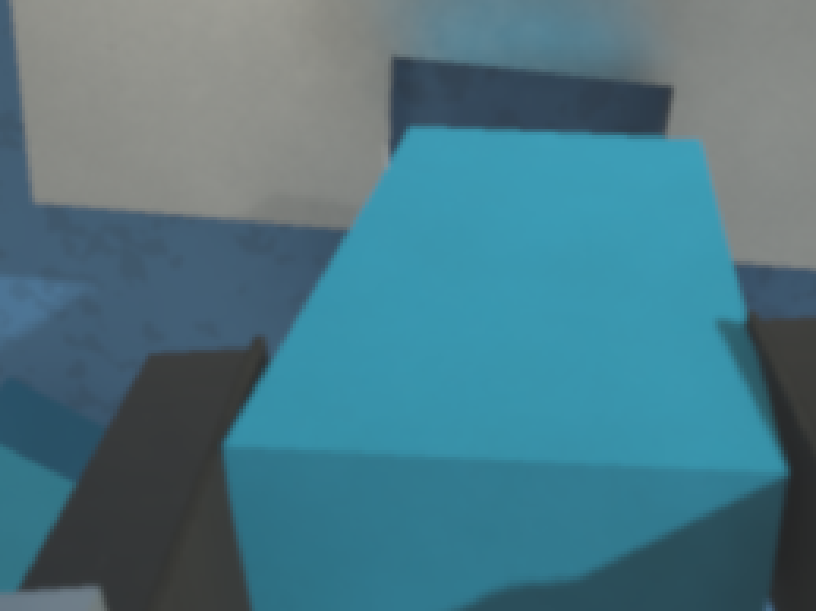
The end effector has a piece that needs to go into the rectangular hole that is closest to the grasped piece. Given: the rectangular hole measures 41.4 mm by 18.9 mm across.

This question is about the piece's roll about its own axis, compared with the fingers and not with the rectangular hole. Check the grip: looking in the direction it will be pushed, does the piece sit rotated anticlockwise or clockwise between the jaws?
It sits rotated clockwise between the jaws.

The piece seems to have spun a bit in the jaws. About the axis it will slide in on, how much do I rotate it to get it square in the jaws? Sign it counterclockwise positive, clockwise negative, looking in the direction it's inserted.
3°

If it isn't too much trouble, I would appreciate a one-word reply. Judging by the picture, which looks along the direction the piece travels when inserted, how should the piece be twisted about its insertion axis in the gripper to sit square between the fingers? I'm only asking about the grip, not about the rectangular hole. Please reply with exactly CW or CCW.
CCW

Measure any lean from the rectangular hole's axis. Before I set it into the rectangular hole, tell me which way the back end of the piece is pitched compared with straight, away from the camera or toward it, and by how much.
Toward the camera by 2°

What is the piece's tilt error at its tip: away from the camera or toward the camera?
The tip is off by 2° away from the camera.

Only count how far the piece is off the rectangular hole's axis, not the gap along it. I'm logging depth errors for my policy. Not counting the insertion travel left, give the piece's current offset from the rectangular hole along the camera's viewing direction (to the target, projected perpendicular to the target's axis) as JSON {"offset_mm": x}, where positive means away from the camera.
{"offset_mm": 3}

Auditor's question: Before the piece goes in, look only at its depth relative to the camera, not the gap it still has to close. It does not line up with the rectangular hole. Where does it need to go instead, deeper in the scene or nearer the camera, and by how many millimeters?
Nearer the camera, 3 mm

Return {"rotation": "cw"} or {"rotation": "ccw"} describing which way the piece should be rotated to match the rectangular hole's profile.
{"rotation": "cw"}

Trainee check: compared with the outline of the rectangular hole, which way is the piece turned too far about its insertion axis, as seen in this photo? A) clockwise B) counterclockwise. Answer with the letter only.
B

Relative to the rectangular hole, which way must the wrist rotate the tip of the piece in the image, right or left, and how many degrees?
Left, 6 degrees

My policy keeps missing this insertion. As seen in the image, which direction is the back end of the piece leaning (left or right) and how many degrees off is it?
Left, 6 degrees

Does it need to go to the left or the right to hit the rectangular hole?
left
